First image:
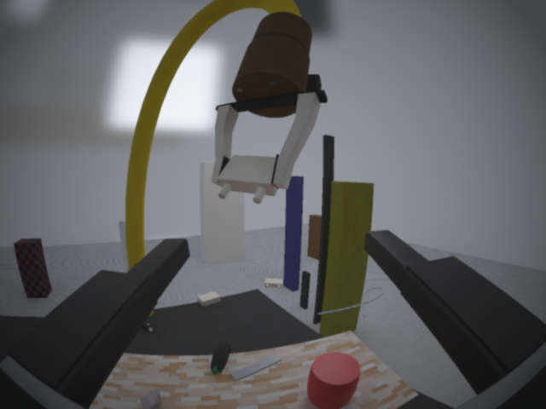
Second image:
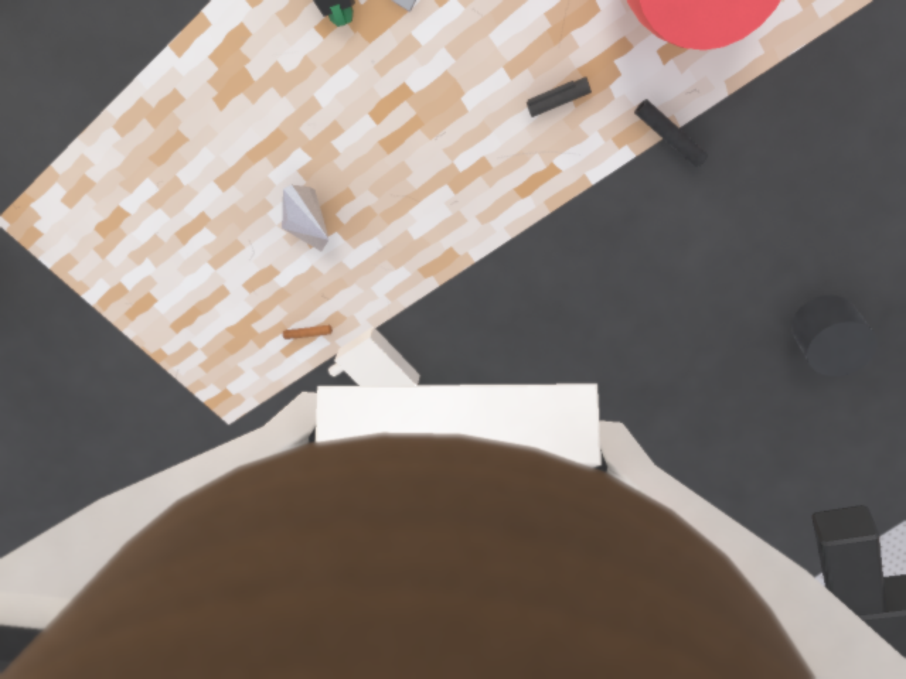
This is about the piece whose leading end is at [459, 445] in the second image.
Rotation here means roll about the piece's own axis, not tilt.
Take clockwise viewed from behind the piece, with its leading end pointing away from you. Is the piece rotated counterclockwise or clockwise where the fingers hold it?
counterclockwise
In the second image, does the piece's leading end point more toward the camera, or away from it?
away
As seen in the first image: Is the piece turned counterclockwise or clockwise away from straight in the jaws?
clockwise
